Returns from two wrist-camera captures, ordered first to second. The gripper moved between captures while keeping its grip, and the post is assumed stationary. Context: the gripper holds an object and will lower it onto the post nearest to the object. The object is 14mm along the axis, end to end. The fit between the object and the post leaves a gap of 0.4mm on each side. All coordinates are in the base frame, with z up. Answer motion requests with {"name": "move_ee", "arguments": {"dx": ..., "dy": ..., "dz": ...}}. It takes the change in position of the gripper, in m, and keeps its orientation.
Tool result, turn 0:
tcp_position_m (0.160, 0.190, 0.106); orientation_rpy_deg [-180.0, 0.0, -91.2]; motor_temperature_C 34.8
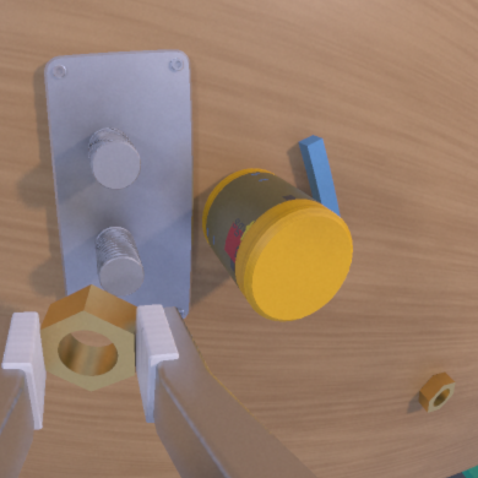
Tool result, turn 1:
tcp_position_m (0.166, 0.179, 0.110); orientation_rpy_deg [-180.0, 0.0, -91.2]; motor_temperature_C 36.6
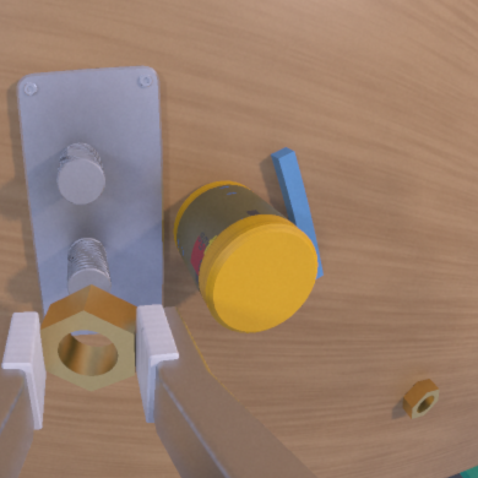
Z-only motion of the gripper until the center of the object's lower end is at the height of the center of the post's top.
{"name": "move_ee", "arguments": {"dx": 0.000, "dy": 0.000, "dz": -0.024}}
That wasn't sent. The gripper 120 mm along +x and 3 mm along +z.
{"name": "move_ee", "arguments": {"dx": 0.120, "dy": 0.000, "dz": 0.003}}
